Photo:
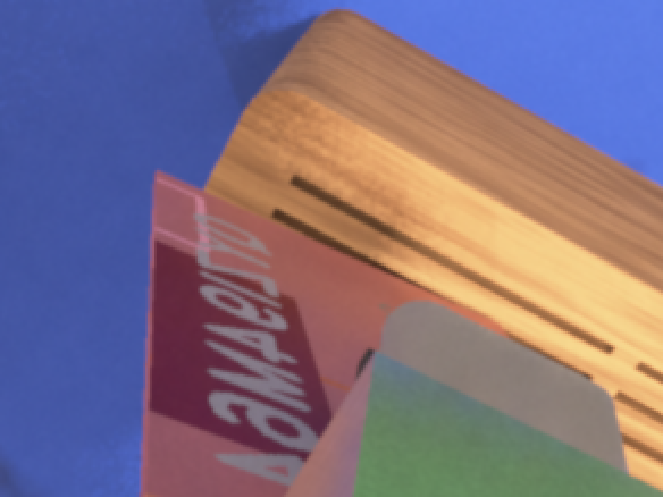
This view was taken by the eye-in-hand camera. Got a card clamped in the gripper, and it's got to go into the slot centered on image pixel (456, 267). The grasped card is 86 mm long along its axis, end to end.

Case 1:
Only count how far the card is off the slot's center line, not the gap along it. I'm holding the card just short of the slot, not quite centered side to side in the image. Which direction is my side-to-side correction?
Rightward.

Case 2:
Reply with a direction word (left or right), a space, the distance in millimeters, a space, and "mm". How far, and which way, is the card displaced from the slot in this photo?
left 17.2 mm

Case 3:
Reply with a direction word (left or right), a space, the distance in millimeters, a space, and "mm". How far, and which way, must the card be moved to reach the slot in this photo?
right 17.2 mm

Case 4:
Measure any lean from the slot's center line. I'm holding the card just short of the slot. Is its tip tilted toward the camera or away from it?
Away from the camera.

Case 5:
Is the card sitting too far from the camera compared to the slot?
No

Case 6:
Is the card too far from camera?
No

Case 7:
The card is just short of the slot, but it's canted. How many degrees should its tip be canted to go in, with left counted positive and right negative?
-15.1°

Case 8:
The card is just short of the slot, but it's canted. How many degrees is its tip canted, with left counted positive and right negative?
+15.1°
